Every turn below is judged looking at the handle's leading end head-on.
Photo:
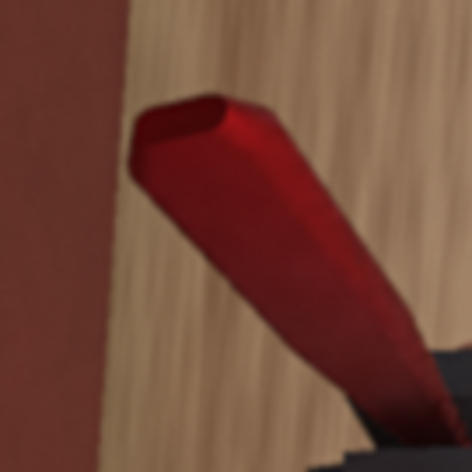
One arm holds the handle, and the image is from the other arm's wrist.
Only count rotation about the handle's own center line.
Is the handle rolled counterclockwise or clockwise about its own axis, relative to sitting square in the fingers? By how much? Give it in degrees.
7° counterclockwise

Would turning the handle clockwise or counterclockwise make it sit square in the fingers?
clockwise
